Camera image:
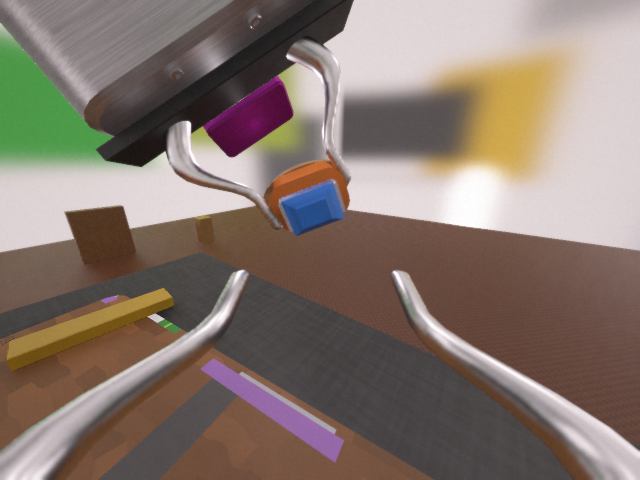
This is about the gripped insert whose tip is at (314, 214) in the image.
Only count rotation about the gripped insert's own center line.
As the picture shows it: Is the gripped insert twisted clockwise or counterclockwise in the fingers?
Clockwise

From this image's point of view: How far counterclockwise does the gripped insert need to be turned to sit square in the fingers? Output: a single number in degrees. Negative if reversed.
12

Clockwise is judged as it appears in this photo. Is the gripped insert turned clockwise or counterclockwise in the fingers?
Clockwise
